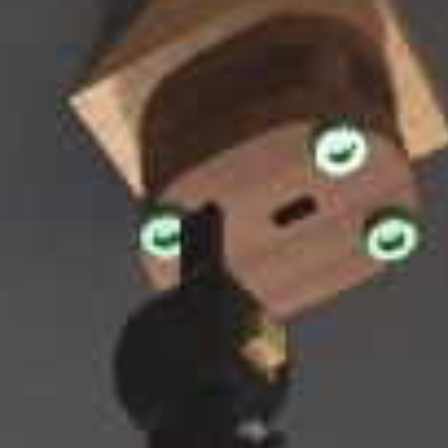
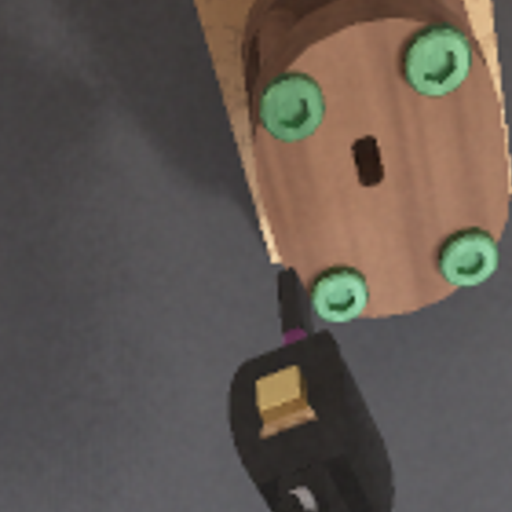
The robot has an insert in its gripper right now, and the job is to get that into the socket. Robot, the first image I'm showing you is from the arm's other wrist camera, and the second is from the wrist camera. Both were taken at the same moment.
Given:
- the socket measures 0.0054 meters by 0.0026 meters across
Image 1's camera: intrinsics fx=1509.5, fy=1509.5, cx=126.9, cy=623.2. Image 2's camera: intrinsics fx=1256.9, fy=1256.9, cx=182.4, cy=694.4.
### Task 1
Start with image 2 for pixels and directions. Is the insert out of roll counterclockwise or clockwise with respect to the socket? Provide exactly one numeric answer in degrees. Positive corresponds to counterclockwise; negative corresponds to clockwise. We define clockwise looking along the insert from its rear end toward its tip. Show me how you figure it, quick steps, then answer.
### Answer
Across its tip, its midline runs from [283, 291] to [303, 282]
Matched to the socket, that would run from [282, 290] to [303, 284]
So it's rolled about 8° counterclockwise
So: 8
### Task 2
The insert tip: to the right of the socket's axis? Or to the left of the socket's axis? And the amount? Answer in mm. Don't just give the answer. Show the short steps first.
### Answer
Tip at [293, 287], socket at [367, 162]
Gap along the axis ≈ 7.2 mm
Pushed straight in, it lands at [287, 249]
Its miss has a component of 94.1 px left
Scale that way ≈ 9.49 px/mm
Offset = 94.1 / 9.49 = 9.9 mm
So: 9.9 mm left
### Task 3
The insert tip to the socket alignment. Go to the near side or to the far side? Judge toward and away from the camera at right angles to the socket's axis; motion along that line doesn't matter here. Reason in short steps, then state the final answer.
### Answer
Image 2: tip at [293, 287], socket at [367, 162]
Image 1: tip at [202, 215], socket at [293, 212]
Let g be the gap along the axis, d the offset away from image 2's camera, and s the offset to the right in image 2
s ≈ -9.9 mm
In image 2 it looks 9.6 mm out along the axis: 0.5 g + 0.87 d + 0.06 s = 9.6
In image 1 it looks -10.2 mm across the axis (right is positive): -0.96 d + 0.28 s = -10.2
Solving: g = 6.9 mm, d = 7.7 mm
So: Near side
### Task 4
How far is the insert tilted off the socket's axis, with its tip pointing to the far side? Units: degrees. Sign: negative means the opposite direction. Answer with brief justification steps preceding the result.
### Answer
If it were straight, the insert would be seen about 34° from end-on
It's seen about 37° from end-on
Its rear end leans 37 - 34 = 3° to the far side, so its tip points to the near side
So: -3
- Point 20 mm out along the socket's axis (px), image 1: [309, 326]
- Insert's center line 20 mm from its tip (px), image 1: [201, 338]
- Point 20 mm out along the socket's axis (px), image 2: [392, 272]
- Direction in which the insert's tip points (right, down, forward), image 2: [-0.03, -0.81, 0.58]
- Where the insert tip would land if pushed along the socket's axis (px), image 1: [199, 176]
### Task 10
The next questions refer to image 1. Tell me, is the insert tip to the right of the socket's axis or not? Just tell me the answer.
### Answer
No
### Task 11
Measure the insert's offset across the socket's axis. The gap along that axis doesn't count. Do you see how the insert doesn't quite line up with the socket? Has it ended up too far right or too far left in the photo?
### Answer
It's ended up too far left.
